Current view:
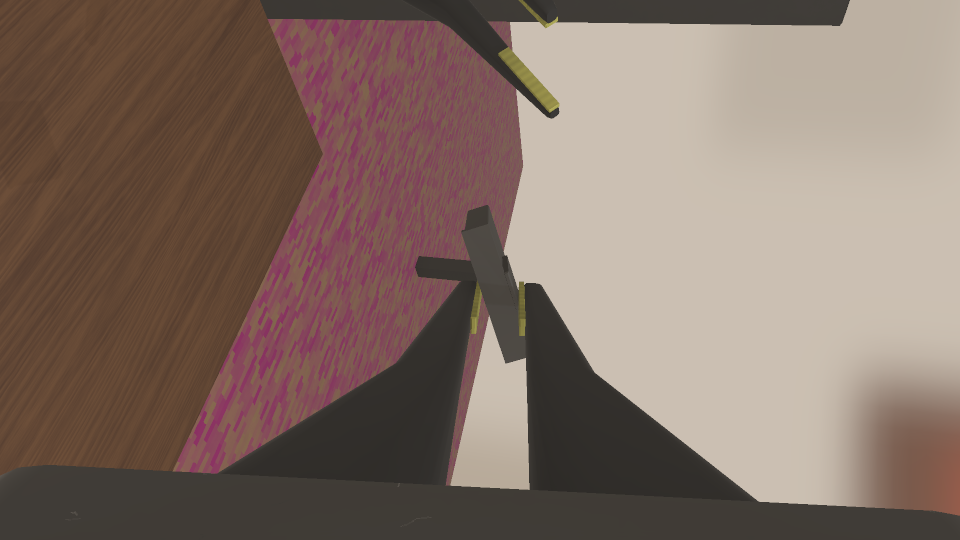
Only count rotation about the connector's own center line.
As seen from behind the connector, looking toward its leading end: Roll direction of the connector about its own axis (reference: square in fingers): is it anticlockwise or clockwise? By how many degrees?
19° anticlockwise
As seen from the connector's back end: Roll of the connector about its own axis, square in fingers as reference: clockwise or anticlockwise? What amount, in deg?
19° anticlockwise
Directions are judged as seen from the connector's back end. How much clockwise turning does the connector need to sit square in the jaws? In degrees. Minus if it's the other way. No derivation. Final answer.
19
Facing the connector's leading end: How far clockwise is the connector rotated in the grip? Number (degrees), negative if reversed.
19
